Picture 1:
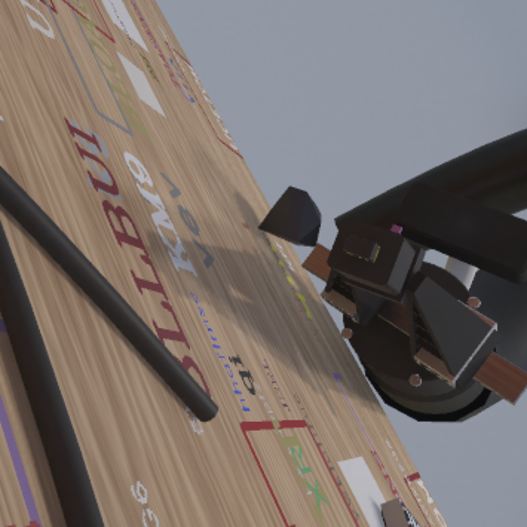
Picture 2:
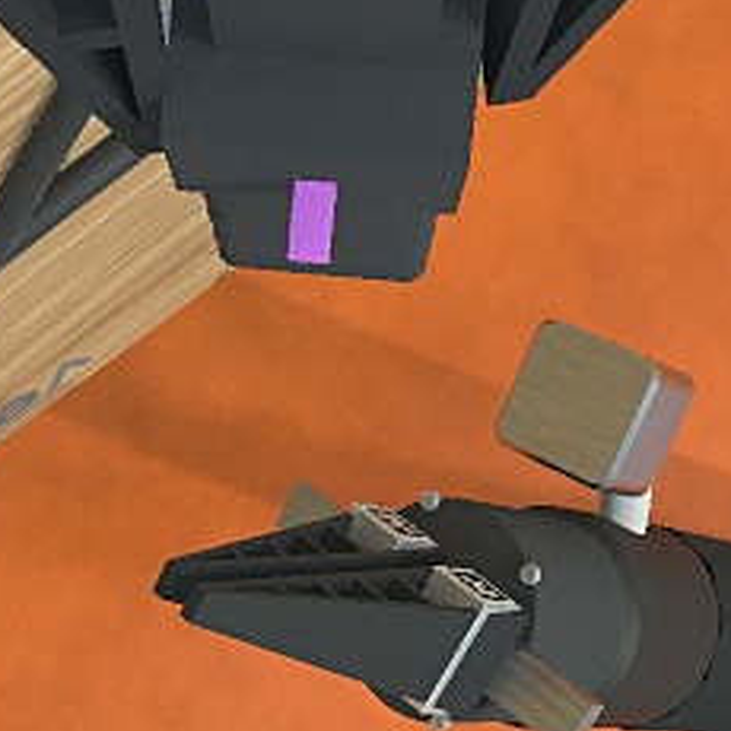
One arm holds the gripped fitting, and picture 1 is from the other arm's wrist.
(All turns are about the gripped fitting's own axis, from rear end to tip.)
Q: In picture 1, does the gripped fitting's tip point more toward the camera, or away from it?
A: Toward
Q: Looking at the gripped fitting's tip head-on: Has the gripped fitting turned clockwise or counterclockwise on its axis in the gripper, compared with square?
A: Counterclockwise
